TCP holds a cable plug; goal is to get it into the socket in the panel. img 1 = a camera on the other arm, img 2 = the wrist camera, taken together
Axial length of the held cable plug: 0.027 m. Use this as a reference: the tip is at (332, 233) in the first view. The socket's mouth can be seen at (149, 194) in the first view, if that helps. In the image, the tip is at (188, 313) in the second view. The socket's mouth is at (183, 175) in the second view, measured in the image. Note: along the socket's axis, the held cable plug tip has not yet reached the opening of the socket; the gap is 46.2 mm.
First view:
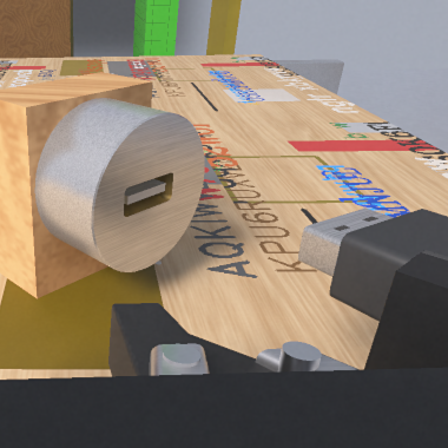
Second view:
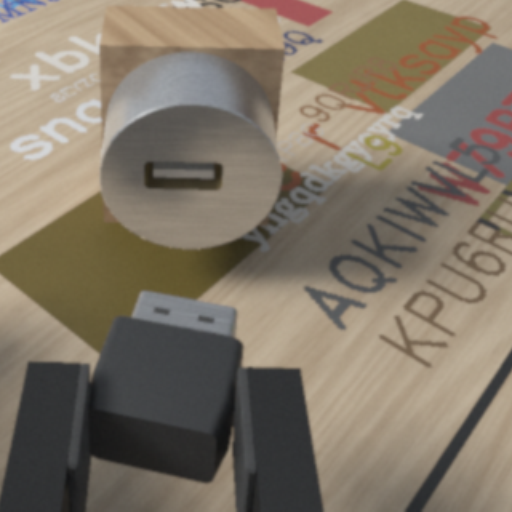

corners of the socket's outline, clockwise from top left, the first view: (124, 188), (174, 171), (171, 199), (123, 218)
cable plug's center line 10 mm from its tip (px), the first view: (380, 253)
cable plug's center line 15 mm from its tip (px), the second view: (169, 381)
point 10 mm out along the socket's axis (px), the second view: (183, 204)
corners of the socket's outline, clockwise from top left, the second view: (144, 161), (223, 162), (221, 190), (144, 188)
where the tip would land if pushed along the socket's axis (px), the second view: (186, 155)
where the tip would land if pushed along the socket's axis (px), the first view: (152, 172)

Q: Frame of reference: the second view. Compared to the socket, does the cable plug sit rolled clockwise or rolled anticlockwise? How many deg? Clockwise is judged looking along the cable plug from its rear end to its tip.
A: 0.0°

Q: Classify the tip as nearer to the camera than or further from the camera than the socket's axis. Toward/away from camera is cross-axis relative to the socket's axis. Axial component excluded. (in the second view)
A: nearer

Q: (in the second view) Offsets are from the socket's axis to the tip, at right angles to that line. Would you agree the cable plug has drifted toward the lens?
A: Yes

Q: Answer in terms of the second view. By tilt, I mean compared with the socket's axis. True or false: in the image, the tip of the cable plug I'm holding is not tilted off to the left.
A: True

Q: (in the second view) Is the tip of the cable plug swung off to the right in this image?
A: Yes.

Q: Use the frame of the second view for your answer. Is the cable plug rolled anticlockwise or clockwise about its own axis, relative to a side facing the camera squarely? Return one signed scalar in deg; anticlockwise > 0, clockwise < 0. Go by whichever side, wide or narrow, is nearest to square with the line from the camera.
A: 9.8

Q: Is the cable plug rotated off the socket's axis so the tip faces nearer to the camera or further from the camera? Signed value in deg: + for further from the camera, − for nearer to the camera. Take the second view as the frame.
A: 2.9

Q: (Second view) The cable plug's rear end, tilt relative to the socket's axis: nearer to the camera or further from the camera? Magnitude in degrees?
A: nearer, 2.9°

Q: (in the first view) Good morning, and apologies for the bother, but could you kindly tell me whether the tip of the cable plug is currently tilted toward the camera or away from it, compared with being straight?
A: Away

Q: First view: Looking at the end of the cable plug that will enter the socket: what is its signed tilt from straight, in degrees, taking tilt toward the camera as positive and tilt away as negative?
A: -12.0°
